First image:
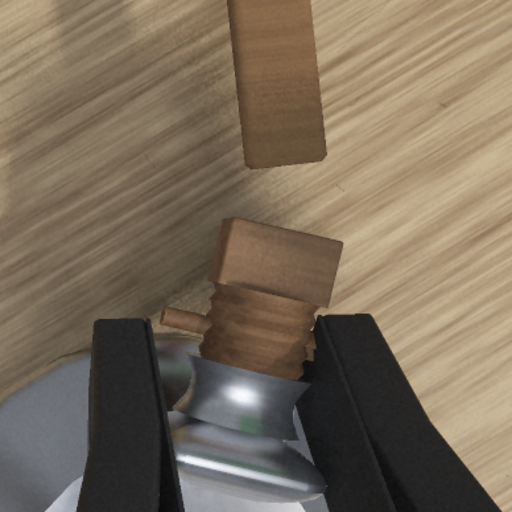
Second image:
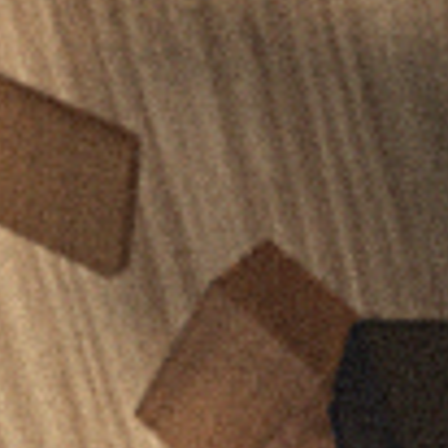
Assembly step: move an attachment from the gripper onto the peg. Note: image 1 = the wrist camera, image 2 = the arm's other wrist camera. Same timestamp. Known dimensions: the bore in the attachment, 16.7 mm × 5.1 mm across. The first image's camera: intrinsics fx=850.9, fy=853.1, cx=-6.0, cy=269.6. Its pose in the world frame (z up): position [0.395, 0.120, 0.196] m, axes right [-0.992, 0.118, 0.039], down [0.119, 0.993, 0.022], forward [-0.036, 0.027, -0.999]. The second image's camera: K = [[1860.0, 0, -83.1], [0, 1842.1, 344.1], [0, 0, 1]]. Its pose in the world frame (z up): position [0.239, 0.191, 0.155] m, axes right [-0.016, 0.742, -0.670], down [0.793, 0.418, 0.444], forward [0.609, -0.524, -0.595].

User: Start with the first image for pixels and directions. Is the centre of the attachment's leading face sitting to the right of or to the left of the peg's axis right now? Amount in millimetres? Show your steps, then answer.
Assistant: Leading end at (281, 229), peg at (286, 165)
Gap along the axis ≈ 11.8 mm
Pushed straight on, it lands at (274, 165)
Its miss has a component of 11.9 px to the left
Scale that way ≈ 5.68 px/mm
Offset = 11.9 / 5.68 = 2.1 mm
Answer: left, 2.1 mm

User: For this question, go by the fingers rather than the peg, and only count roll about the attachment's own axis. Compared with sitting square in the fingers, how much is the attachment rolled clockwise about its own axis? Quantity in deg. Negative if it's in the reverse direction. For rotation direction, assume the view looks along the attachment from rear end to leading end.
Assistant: -1

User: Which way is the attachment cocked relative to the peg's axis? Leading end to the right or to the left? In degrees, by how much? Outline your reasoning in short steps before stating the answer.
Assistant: Leading end at (281, 229)
30 mm back along its center line: (243, 388)
If it were straight, that would be at (299, 391)
The difference has a component of 54.7 px to the left
At about 5.68 px/mm, that's 54.7 / 5.68 = 9.6 mm
Its rear end leans asin(9.6 / 30) = 19° that way, so its leading end points to the right
Answer: right, 19 degrees

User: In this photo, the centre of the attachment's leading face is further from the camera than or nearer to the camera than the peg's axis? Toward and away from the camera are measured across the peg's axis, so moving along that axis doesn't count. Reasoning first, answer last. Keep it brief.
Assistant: The first image: leading end at (281, 229), peg at (286, 165)
The second image: leading end at (197, 328), peg at (129, 211)
Let g be the gap along the axis, d the offset away from the first image's camera, and s the offset to the right in the first image
s ≈ -2.1 mm
In the first image it looks 11.5 mm out along the axis: 1.0 g + 0.05 d = 11.5
In the second image it looks 6.7 mm across the axis (down is positive): -0.86 d - 0.51 s = 6.7
Solving: g = 11.8 mm, d = -6.5 mm
Answer: nearer

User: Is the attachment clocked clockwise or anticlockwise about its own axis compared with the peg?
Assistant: anticlockwise

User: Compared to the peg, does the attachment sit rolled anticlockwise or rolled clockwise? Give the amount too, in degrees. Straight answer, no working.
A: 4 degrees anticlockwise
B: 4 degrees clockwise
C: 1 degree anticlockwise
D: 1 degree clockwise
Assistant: A
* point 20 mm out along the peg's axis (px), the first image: (298, 270)
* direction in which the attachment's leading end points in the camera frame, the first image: [0.23, -0.97, -0.03]
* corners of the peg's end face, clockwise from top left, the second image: (129, 153), (143, 144), (130, 266), (117, 275)
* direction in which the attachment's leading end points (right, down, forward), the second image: [-0.70, -0.66, 0.28]
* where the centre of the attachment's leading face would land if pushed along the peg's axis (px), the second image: (90, 274)

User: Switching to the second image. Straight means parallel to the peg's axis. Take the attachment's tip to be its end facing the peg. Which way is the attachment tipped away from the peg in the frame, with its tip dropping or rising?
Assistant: rising

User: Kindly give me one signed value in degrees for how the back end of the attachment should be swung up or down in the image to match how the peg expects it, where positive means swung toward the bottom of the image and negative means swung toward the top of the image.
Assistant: -15°
